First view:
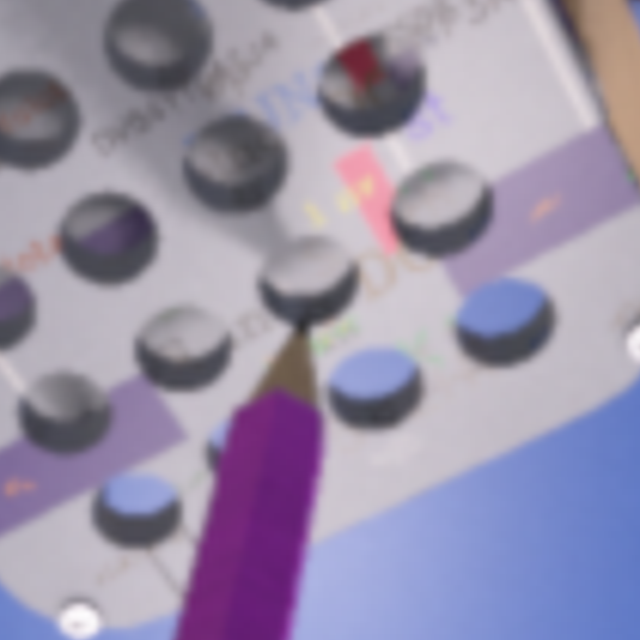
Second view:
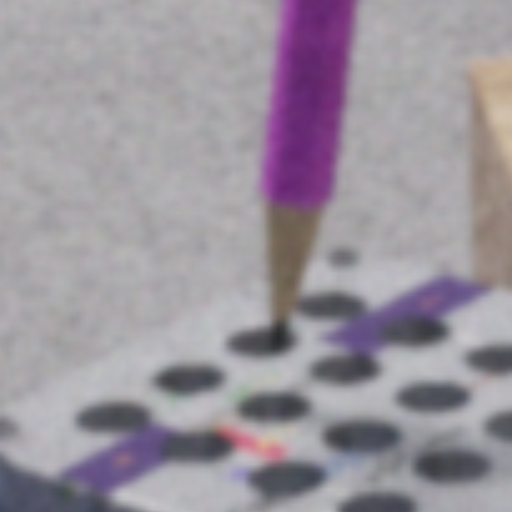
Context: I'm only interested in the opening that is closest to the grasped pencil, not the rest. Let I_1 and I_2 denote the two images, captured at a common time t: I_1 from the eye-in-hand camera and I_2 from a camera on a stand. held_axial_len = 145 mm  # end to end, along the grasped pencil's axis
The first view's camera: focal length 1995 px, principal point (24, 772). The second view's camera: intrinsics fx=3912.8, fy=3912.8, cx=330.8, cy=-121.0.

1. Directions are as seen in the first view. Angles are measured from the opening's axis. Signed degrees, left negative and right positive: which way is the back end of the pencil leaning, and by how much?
-8.6°

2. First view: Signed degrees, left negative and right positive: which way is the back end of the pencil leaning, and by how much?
-8.6°

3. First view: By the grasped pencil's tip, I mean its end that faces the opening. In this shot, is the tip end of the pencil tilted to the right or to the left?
It's tilted to the right.

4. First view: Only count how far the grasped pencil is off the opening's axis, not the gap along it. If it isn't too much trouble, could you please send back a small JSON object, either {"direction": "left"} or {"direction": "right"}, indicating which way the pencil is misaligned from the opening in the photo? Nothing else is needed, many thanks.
{"direction": "left"}
